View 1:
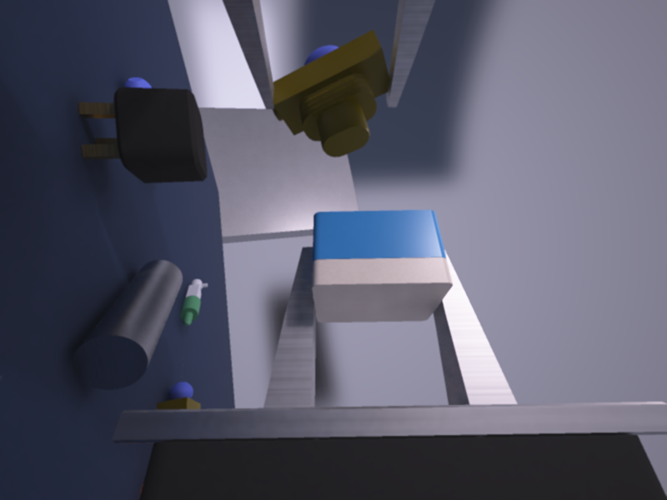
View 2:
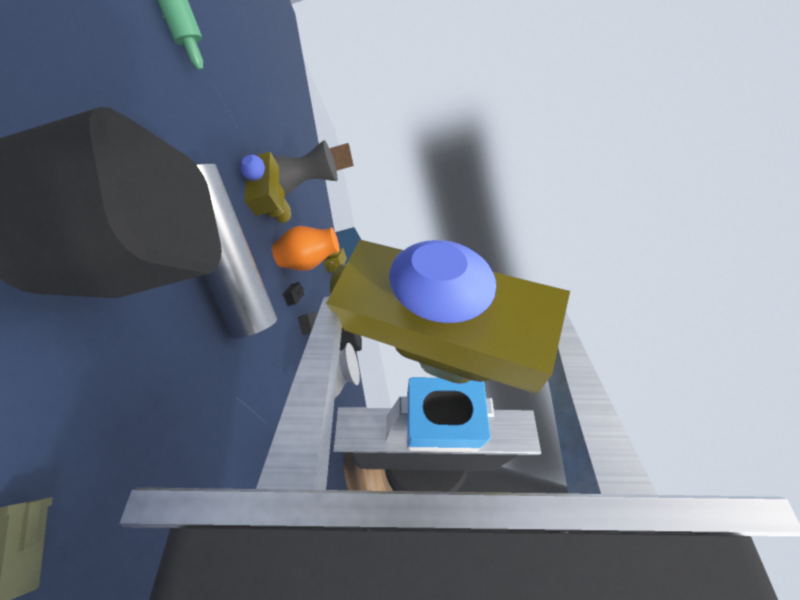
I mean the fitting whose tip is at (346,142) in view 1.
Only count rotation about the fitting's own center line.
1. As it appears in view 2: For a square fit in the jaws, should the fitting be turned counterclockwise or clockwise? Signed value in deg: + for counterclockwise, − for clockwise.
21
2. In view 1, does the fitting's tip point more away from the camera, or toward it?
toward
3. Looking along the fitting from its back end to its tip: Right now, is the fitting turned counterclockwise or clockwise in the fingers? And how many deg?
clockwise, 21°
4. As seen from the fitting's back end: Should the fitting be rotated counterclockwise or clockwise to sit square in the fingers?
counterclockwise
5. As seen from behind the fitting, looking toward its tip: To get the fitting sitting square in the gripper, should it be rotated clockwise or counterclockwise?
counterclockwise
